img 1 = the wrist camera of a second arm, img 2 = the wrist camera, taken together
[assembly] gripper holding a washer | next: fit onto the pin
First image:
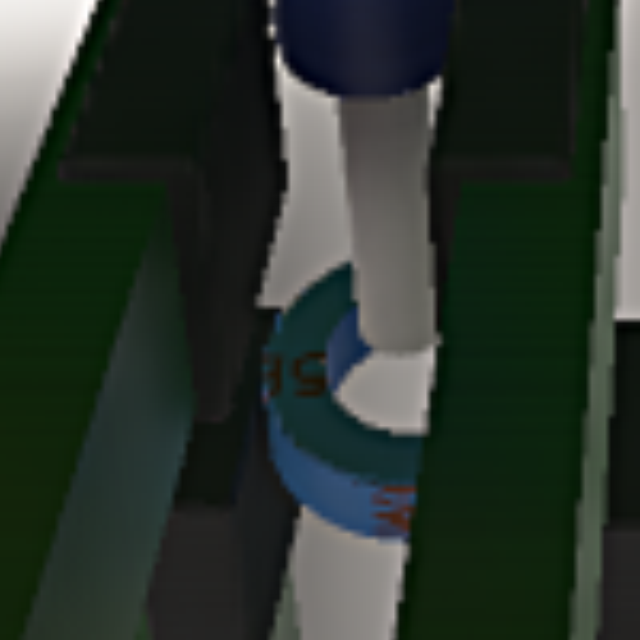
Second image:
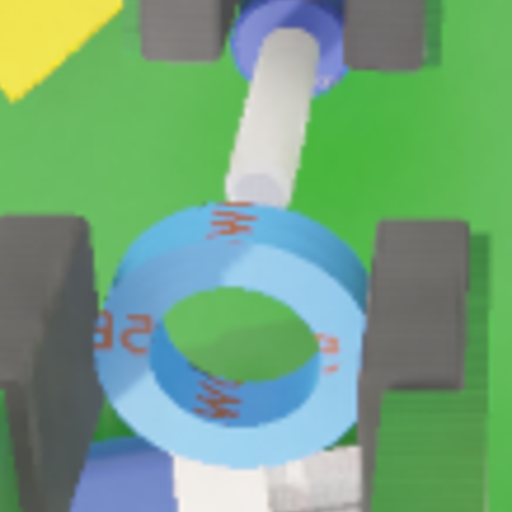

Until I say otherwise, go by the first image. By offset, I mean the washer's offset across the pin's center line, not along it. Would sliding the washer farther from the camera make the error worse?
Yes
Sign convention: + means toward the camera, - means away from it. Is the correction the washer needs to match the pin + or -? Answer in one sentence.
The correction is +.
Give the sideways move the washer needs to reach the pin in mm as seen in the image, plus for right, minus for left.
-1.3 mm
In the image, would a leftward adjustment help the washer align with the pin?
Yes
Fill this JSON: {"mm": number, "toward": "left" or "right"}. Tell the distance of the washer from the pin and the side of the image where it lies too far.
{"mm": 1.3, "toward": "right"}
